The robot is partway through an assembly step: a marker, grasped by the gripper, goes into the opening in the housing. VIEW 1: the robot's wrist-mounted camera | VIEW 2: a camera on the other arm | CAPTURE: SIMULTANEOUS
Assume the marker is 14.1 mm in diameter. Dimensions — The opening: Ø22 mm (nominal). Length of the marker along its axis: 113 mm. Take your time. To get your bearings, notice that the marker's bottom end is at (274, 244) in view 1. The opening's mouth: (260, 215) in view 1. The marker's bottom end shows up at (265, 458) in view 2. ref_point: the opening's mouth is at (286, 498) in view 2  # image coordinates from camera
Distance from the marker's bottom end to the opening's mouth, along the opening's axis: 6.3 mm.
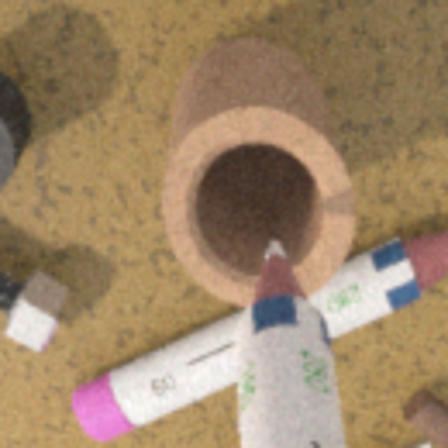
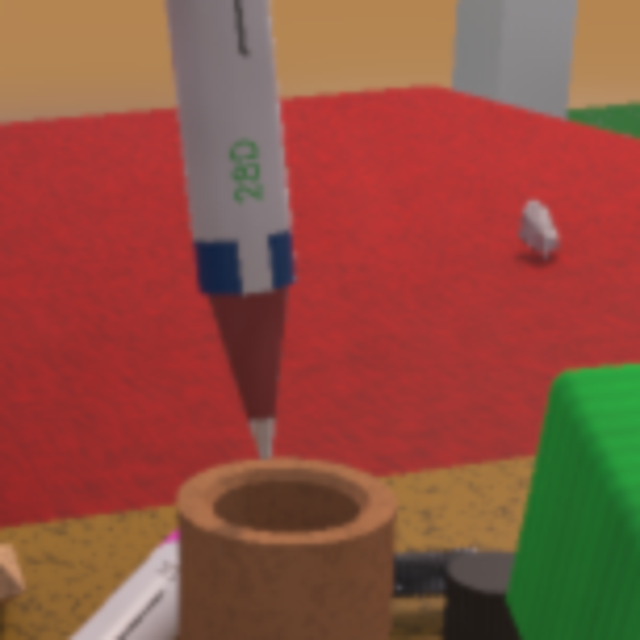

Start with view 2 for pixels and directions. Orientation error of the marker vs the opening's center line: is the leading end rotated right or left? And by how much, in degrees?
7° right

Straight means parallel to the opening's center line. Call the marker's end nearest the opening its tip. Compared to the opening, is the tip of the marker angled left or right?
Right.

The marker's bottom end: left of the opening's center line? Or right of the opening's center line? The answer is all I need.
Left

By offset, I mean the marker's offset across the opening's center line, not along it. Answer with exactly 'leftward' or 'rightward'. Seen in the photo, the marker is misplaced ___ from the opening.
leftward

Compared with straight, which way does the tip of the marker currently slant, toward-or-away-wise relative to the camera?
Toward the camera
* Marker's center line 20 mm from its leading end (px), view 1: (280, 314)
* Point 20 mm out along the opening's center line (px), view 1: (264, 261)
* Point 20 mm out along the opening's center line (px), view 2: (289, 371)
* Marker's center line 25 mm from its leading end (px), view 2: (247, 291)
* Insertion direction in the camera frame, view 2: [0.02, 0.91, 0.42]
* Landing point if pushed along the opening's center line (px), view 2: (264, 498)
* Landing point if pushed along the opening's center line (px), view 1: (272, 230)
